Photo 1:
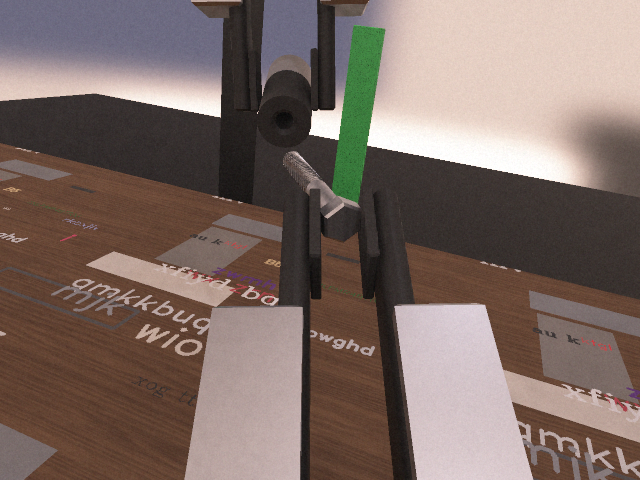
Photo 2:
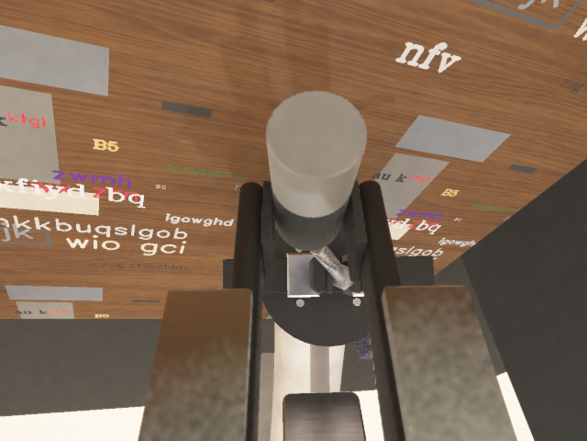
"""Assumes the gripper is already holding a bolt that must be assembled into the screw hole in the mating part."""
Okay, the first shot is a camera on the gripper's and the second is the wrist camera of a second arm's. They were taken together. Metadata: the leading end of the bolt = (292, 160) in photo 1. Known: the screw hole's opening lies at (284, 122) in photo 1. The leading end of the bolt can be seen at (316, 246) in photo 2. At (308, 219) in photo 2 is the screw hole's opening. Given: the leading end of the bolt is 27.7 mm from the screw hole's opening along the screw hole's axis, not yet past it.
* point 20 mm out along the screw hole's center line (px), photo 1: (280, 148)
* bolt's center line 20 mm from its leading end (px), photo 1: (314, 187)
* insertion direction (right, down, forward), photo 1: [-0.01, -0.62, 0.79]
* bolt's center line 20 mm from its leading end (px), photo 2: (331, 263)
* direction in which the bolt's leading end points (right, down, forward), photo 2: [-0.34, -0.37, -0.87]
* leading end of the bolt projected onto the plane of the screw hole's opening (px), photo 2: (321, 219)
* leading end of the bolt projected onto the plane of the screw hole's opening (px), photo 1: (295, 122)
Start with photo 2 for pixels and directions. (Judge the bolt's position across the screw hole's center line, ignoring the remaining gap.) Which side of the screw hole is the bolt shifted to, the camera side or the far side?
The far side, 0.7 mm.
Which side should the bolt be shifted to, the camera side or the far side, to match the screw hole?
The camera side, 0.7 mm.
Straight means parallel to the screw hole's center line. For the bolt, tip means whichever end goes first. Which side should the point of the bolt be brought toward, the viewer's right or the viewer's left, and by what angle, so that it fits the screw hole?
The viewer's right, 20°
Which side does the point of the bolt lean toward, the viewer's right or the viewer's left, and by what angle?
The viewer's left, 20°
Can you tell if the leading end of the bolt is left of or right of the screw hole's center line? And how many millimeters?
3.7 mm right
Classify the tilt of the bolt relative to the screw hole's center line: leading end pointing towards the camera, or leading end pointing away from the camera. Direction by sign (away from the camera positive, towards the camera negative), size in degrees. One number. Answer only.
2
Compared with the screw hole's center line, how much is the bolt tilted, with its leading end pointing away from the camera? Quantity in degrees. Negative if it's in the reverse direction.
2
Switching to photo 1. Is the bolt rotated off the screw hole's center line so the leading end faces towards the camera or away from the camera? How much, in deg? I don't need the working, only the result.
8° away
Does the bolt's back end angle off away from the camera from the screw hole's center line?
no
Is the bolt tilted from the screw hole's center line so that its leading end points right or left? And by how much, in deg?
18° left
